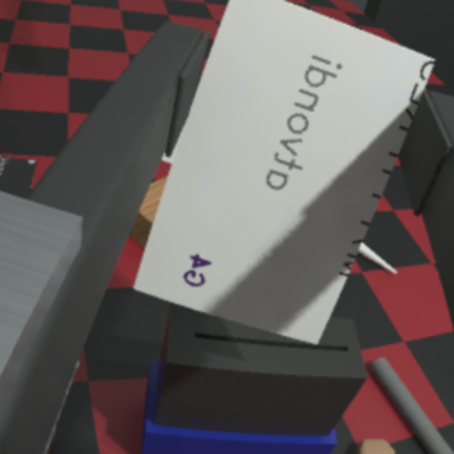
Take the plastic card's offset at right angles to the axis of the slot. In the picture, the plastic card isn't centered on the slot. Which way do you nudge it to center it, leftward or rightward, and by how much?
Rightward, 16.3 mm

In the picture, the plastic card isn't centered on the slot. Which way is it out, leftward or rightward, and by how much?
Leftward, 16.3 mm

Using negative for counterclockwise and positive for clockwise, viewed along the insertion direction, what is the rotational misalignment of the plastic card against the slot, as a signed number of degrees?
+8°

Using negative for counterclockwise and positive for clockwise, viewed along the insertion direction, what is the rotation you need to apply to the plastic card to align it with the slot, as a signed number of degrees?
-8°

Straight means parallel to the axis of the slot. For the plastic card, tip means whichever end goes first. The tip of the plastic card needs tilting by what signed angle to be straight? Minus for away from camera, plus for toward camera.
-20°

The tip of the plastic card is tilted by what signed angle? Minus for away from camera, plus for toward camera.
+20°

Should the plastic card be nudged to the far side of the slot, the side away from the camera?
Yes

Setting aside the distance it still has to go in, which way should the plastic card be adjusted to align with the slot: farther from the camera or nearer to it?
Farther
